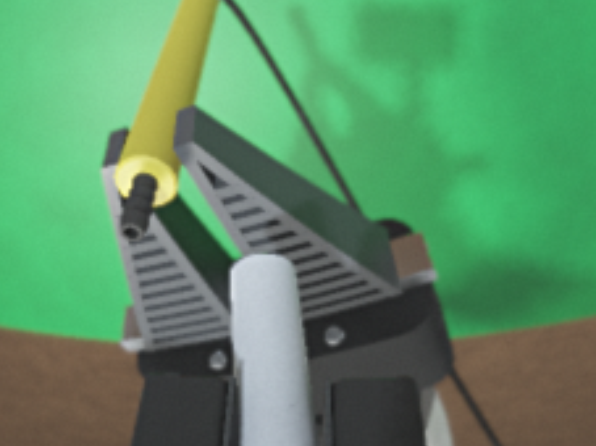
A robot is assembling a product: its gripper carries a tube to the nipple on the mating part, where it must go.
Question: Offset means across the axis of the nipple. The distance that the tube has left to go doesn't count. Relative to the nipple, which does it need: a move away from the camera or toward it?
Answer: toward
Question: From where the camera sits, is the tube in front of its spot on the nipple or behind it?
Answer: behind
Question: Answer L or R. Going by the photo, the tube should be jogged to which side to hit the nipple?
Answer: L
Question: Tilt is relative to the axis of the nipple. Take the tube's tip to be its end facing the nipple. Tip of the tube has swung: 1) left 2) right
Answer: 1
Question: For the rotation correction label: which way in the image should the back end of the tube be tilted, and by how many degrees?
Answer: Left, 4°
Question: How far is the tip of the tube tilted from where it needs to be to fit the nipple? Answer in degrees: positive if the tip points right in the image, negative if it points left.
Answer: -4°
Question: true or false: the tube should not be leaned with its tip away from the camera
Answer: false
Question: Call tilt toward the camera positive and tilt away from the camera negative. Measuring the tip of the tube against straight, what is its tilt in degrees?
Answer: +3°
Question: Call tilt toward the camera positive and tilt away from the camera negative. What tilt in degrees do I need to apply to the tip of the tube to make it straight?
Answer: -3°
